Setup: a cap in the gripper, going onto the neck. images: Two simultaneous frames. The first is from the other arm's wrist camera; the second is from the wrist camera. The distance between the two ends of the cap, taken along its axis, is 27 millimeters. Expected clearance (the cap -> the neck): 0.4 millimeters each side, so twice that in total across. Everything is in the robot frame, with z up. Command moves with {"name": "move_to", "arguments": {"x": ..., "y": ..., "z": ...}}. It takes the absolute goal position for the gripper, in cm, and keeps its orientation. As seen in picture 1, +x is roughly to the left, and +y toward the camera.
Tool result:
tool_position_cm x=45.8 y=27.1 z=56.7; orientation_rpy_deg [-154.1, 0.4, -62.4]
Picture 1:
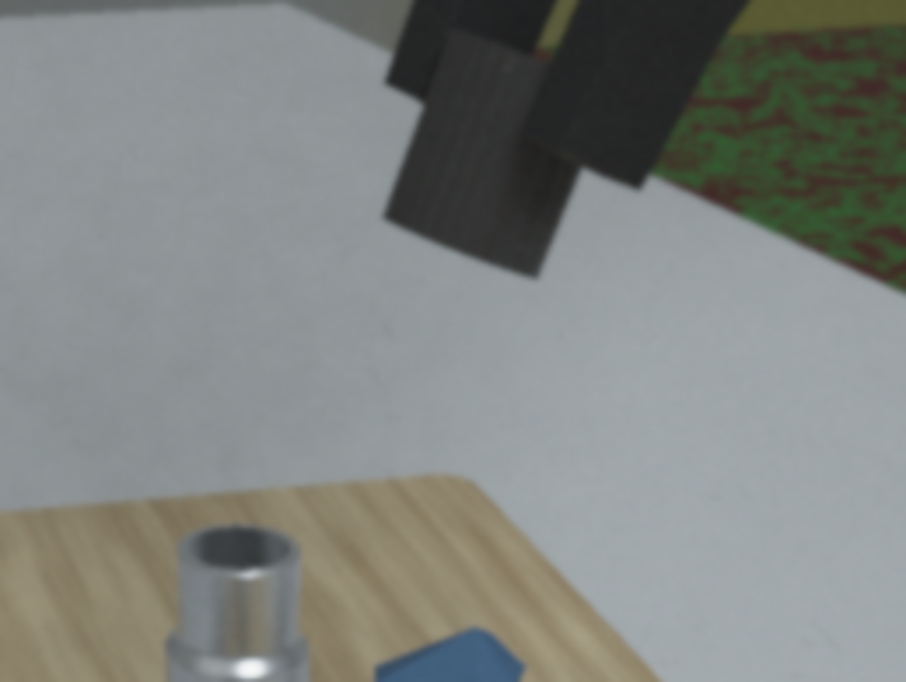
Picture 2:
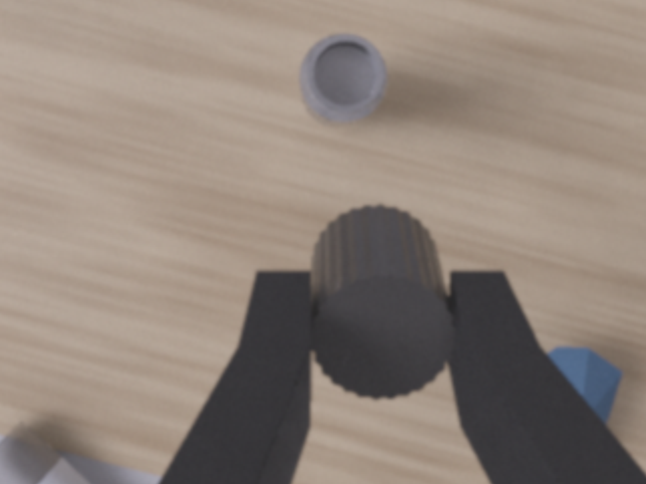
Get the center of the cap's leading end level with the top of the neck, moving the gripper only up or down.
{"name": "move_to", "arguments": {"x": 45.8, "y": 27.1, "z": 52.9}}
